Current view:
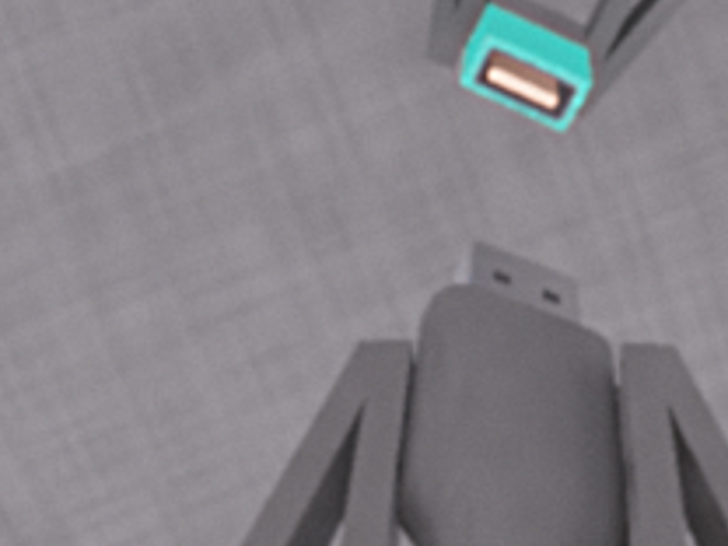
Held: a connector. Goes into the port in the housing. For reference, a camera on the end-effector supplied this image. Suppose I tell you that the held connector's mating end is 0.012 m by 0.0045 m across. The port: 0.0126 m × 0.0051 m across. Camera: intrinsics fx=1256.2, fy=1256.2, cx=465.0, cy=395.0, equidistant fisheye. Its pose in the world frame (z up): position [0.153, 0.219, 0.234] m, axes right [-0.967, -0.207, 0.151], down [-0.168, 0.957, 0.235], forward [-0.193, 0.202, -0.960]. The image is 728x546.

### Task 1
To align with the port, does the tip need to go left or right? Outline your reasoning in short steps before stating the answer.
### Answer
Tip at (517,275), port at (526,84)
Gap along the axis ≈ 47.2 mm
Pushed straight in, it lands at (520,96)
Its miss has a component of 5.7 px left
Scale that way ≈ 7.38 px/mm
Offset = 5.7 / 7.38 = 0.8 mm
Answer: right
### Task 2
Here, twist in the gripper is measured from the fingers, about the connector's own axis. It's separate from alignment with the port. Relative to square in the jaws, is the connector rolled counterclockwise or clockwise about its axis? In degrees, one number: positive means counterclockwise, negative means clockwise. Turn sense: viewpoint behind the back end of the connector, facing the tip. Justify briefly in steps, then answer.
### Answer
Across its tip, its midline runs from (464,254) to (570,295)
Square in the fingers, that would run from (460,274) to (575,275)
So it's rolled about 24° clockwise
Answer: -24
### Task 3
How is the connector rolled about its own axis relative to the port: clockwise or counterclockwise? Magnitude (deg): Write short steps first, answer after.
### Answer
Across its tip, its midline runs from (464,254) to (570,295)
Matched to the port, that would run from (465,252) to (569,297)
So it's rolled about 2° counterclockwise
Answer: 2° counterclockwise
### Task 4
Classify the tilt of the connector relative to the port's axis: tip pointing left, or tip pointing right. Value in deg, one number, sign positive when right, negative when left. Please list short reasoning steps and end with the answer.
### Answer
Tip at (517,275)
30 mm back along its center line: (515,462)
If it were straight, that would be at (514,460)
The difference has a component of 0.8 px right
At about 11.89 px/mm, that's 0.8 / 11.89 = 0.1 mm
Its back end leans asin(0.1 / 30) = 0° that way
Answer: 0
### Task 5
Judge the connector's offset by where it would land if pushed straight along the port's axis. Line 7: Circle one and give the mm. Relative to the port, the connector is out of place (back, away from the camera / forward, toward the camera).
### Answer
Back, away from the camera, 1.8 mm
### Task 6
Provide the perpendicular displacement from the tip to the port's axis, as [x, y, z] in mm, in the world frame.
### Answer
[-0.3, -1.7, 0.8]
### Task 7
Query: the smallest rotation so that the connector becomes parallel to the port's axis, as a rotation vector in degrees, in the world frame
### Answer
[0, 0, 0]
